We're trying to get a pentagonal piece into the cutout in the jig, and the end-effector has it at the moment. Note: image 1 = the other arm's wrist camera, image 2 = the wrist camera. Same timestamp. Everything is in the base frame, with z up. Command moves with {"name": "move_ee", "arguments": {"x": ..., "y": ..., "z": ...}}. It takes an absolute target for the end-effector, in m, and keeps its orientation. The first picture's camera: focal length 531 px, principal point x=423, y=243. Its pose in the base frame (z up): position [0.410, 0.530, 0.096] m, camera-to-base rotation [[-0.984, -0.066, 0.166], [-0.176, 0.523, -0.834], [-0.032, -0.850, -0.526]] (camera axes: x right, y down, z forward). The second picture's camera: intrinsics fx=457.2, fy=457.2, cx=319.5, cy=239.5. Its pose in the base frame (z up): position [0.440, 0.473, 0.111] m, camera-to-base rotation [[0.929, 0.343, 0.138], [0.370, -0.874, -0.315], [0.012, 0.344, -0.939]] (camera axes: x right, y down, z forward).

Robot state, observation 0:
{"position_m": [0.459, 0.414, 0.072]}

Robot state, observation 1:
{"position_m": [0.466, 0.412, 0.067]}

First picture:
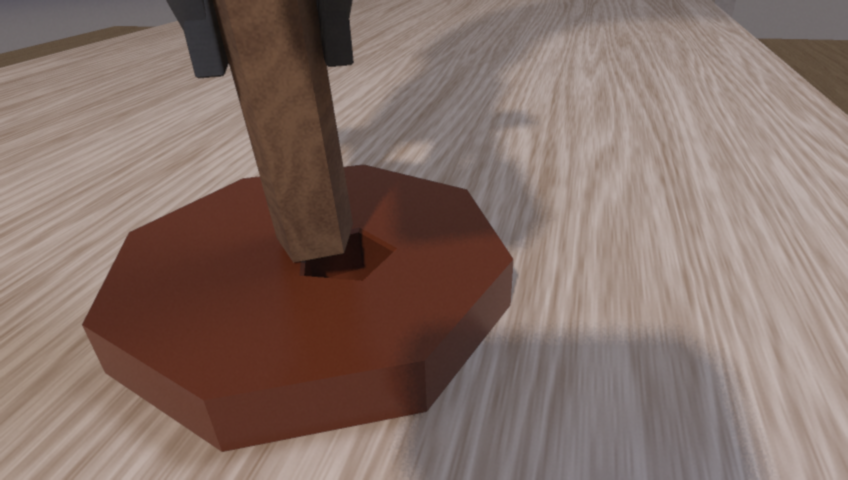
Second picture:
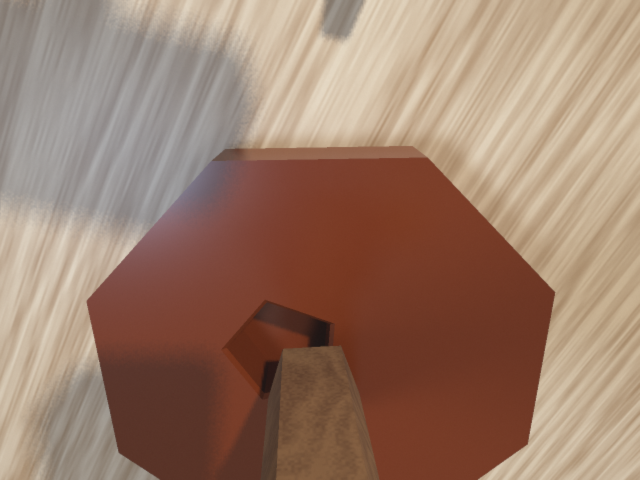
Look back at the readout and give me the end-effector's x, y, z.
[0.466, 0.412, 0.067]
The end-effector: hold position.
{"name": "move_ee", "arguments": {"x": 0.466, "y": 0.412, "z": 0.067}}
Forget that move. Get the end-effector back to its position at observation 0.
{"name": "move_ee", "arguments": {"x": 0.459, "y": 0.414, "z": 0.072}}
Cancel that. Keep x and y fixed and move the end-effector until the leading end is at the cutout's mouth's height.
{"name": "move_ee", "arguments": {"x": 0.466, "y": 0.412, "z": 0.065}}
